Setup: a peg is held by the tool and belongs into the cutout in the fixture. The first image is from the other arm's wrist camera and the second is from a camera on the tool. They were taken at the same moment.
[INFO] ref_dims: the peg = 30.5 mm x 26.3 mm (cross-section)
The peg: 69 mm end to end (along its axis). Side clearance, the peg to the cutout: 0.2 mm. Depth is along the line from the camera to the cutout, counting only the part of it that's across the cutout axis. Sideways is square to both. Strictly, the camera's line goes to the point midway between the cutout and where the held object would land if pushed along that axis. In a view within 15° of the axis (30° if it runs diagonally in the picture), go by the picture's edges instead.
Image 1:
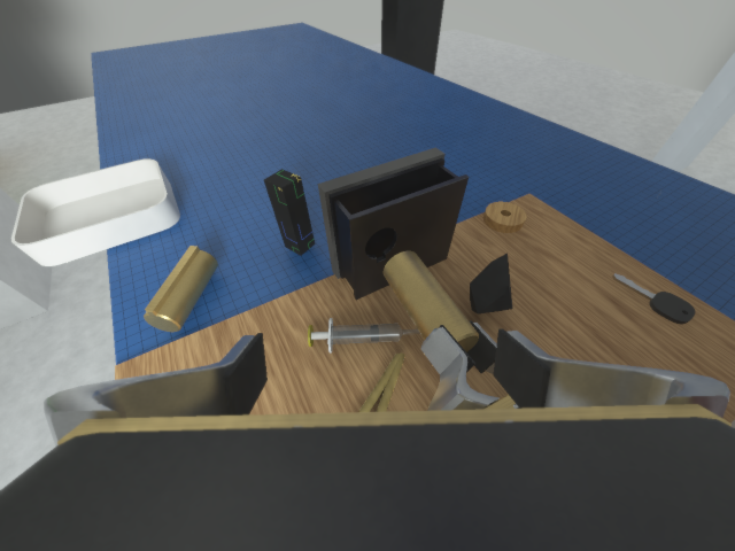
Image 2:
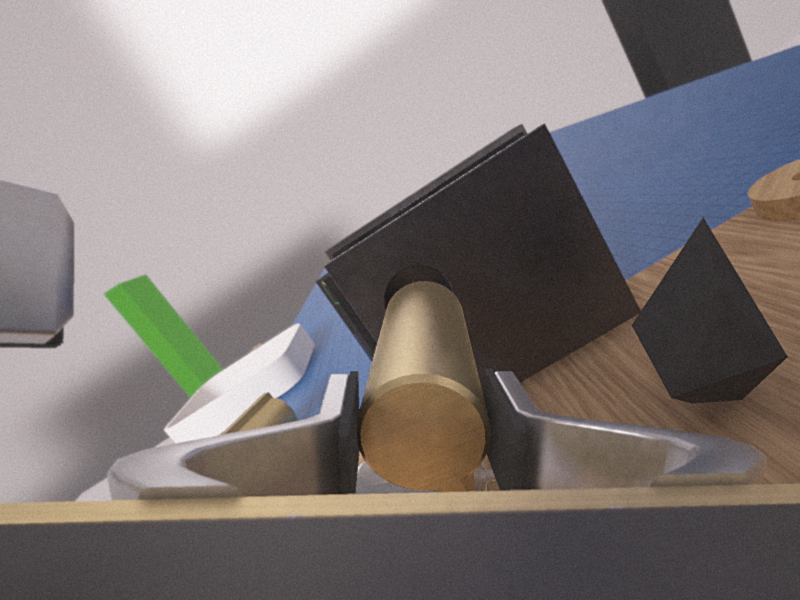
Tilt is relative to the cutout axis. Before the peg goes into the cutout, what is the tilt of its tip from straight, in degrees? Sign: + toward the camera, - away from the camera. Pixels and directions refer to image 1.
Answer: -3°
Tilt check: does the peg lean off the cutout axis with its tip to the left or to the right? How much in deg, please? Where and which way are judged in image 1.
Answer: 5° right
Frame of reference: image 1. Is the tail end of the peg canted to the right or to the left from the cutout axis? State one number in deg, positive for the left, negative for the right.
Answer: 5
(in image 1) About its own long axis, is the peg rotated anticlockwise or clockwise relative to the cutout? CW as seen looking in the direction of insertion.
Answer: clockwise
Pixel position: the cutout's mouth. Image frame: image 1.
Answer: x=381, y=243
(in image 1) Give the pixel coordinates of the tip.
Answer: x=399, y=264
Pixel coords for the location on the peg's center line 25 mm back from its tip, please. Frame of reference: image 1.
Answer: x=418, y=291
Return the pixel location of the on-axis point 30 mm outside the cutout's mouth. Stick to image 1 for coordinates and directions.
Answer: x=404, y=270
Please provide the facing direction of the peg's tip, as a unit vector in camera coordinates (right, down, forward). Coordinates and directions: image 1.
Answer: [-0.40, -0.70, 0.59]
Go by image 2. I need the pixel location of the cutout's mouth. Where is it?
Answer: x=418, y=299
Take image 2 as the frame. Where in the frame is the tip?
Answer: x=424, y=317
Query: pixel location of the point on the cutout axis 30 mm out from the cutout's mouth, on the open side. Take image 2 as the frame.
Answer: x=425, y=322
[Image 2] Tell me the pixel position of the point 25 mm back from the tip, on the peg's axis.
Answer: x=423, y=347
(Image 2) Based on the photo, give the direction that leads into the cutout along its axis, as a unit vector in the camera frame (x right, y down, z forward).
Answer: [-0.03, -0.25, 0.97]
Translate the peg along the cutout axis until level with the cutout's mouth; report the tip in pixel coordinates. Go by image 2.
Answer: x=419, y=299
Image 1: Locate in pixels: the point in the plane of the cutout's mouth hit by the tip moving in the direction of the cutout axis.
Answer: x=381, y=243
